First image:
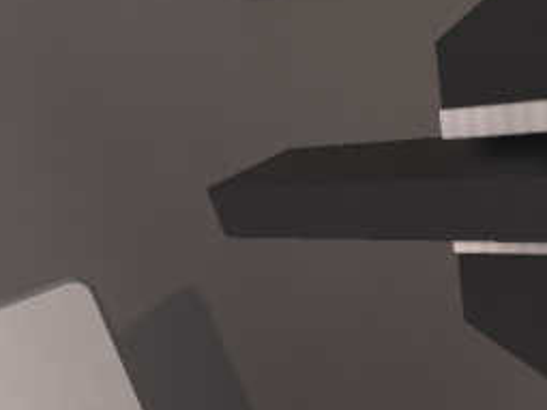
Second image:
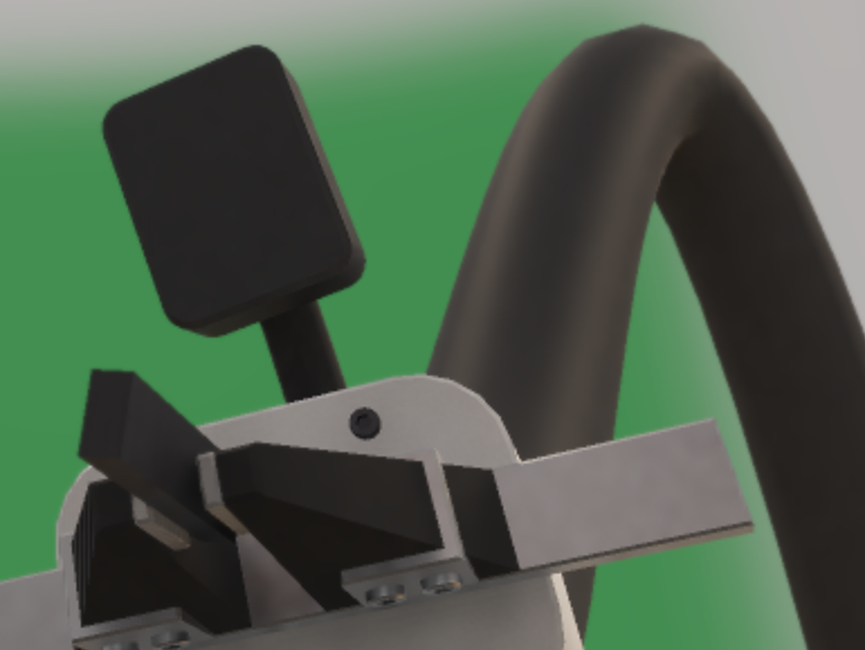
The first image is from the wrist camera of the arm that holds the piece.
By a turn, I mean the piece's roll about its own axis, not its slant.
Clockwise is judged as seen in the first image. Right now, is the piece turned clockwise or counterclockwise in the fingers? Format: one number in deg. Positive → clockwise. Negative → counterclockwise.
-17.6
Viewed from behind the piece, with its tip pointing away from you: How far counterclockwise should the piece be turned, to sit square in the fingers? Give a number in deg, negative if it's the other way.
-17.6
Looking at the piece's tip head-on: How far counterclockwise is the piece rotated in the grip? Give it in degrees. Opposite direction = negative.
-17.6
